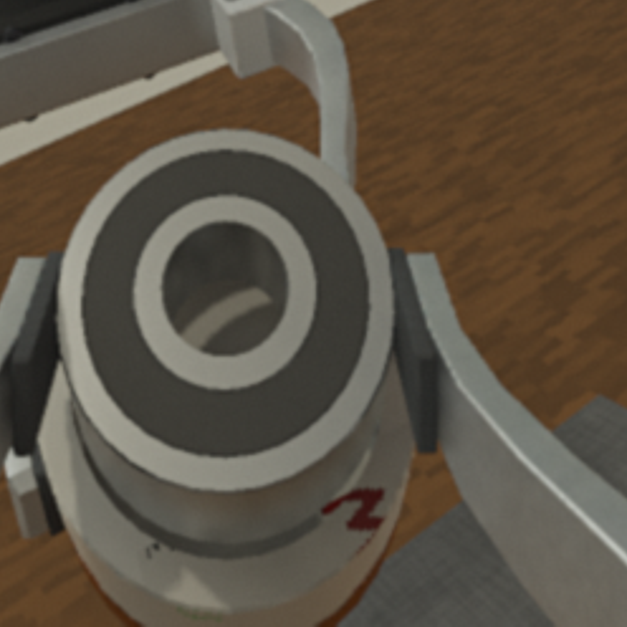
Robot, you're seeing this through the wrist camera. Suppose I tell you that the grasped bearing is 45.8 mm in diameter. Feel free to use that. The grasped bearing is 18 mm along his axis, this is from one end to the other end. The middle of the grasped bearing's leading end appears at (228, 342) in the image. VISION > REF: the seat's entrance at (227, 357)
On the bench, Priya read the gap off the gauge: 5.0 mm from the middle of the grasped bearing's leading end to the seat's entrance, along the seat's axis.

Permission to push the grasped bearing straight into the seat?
Yes. It's lined up and straight, so slide it straight in.
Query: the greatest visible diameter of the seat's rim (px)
358 px
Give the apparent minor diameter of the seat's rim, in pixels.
313 px
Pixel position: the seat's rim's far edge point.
(218, 202)
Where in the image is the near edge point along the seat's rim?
(238, 558)
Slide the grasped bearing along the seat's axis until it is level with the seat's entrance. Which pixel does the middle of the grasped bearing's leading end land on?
(229, 357)
